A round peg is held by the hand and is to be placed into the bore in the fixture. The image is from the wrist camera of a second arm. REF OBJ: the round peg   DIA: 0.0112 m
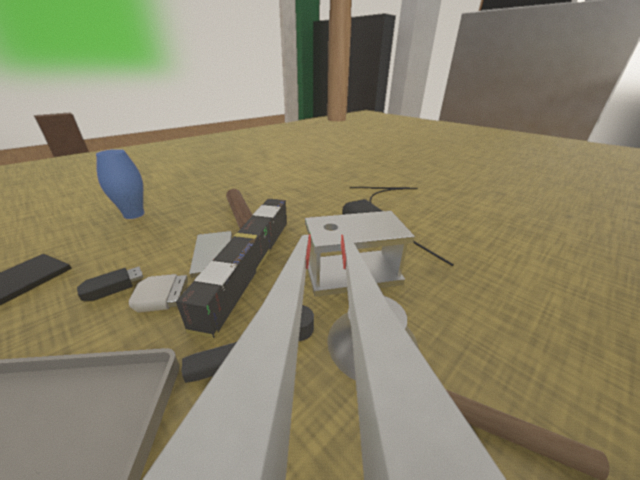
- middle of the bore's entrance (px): (330, 227)
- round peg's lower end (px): (336, 119)
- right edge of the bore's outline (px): (338, 227)
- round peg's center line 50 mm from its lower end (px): (340, 13)
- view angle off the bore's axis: 60°
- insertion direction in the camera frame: [-0.01, 0.85, 0.53]
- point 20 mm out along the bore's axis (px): (331, 203)
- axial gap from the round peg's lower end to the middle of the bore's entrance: 77.4 mm
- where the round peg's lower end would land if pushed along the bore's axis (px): (332, 230)

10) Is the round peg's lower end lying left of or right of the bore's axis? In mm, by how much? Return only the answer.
right, 1.2 mm

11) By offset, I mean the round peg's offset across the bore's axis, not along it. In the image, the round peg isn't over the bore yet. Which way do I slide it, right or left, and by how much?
Left, 1.2 mm

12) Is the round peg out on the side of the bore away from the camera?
No

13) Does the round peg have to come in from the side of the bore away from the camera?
No
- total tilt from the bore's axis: 2°
